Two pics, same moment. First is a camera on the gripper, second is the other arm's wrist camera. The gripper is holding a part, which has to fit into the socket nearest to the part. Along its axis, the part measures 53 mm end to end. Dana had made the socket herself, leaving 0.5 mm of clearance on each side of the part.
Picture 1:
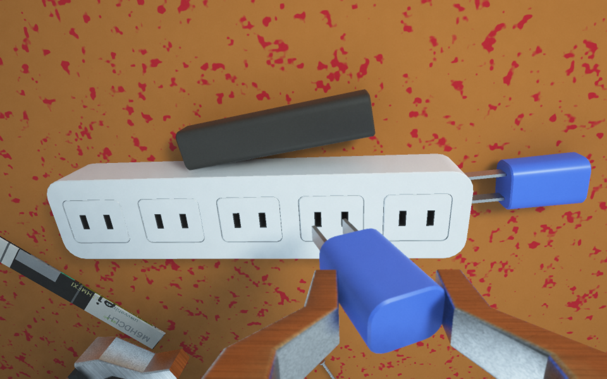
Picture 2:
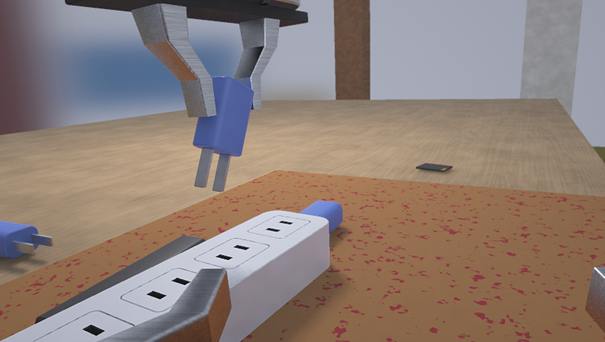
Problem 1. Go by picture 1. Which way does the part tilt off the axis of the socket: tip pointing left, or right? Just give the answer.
left
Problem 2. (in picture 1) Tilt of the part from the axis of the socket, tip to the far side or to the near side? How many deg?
1° to the far side
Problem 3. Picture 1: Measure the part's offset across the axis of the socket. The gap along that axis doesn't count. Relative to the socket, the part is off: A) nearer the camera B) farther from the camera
A
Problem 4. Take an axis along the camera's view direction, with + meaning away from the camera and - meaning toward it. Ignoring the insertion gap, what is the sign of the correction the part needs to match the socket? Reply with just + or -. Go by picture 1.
+
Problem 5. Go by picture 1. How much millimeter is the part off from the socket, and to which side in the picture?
1.0 mm to the left
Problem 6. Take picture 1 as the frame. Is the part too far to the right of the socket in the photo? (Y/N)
N
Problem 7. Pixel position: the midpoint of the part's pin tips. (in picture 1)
[328, 228]
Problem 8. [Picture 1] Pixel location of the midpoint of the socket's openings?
[331, 219]
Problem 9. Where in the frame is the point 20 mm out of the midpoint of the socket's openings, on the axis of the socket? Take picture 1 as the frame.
[330, 241]
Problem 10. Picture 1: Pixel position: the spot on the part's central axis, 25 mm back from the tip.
[358, 263]
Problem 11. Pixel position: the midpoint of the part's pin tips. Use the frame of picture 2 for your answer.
[209, 189]
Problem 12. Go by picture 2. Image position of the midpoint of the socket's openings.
[233, 252]
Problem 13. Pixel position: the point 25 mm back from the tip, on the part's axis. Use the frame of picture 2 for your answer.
[219, 139]
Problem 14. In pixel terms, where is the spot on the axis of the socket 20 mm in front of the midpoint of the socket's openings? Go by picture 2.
[229, 212]
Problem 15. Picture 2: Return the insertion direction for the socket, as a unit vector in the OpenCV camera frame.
[0.04, 0.97, 0.22]
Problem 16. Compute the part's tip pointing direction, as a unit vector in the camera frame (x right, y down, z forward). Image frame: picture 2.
[-0.18, 0.98, -0.12]
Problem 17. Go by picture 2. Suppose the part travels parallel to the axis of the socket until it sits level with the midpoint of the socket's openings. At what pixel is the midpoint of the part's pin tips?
[214, 248]
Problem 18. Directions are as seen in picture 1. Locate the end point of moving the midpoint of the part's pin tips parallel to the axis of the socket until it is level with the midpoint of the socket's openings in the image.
[329, 197]
